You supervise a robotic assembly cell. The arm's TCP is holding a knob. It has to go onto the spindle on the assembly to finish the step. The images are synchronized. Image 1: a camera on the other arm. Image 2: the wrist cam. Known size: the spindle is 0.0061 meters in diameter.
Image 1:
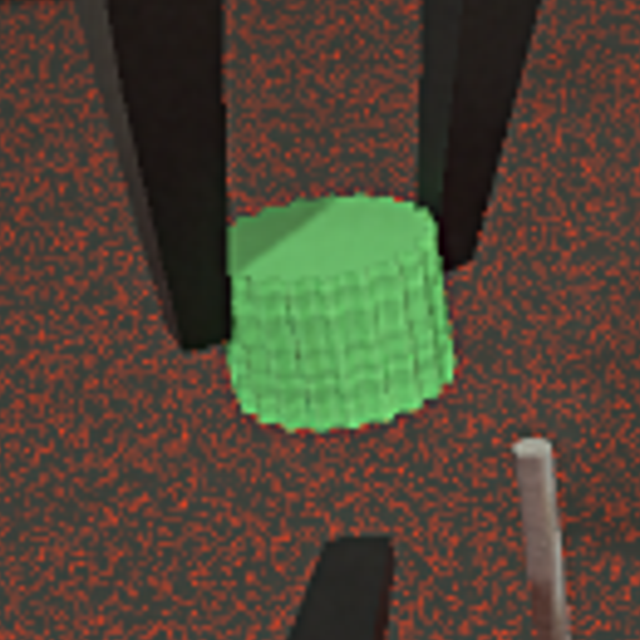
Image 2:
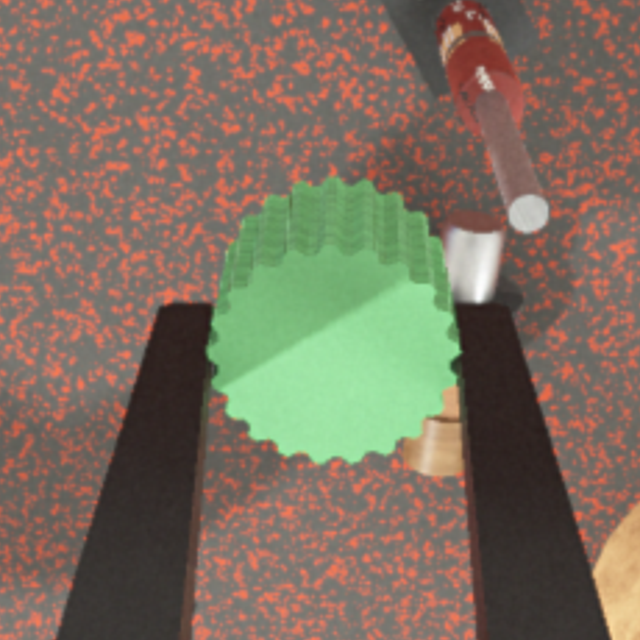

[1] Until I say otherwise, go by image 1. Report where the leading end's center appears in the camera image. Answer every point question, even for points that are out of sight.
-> (346, 378)
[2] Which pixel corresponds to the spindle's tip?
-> (532, 447)
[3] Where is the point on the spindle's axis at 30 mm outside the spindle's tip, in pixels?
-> (514, 268)
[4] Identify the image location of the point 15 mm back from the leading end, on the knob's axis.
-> (327, 279)
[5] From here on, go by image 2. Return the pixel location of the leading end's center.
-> (335, 281)
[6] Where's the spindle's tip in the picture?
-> (528, 213)
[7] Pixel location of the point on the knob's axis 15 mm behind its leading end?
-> (334, 334)
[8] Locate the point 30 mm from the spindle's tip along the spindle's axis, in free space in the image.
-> (560, 305)
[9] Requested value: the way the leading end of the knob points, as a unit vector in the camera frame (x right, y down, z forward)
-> [0.02, -0.46, 0.89]
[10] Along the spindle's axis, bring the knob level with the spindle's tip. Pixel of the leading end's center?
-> (335, 216)
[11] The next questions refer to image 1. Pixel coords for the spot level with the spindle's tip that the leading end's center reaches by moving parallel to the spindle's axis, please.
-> (370, 513)
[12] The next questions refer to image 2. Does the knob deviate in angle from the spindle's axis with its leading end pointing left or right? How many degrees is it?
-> 1° right
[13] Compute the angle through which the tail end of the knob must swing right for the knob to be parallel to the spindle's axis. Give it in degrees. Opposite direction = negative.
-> 1
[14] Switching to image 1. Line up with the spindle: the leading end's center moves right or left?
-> Right
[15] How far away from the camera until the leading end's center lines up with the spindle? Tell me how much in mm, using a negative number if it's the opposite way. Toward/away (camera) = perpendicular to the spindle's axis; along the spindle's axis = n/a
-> 13.8
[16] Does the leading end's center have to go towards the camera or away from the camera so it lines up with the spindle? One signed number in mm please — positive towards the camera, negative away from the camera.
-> -13.8
